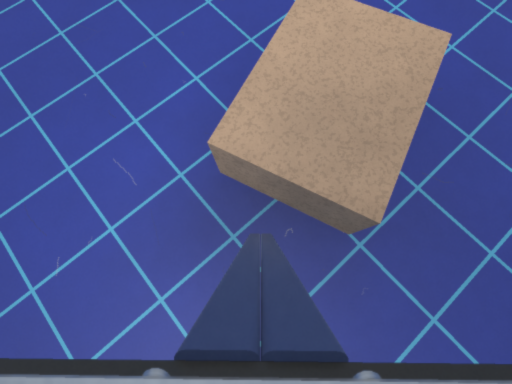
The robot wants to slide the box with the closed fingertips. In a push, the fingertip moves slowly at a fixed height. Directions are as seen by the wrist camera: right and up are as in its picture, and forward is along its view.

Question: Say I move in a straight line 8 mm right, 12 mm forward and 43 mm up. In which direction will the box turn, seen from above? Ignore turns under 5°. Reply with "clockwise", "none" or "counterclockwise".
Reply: clockwise
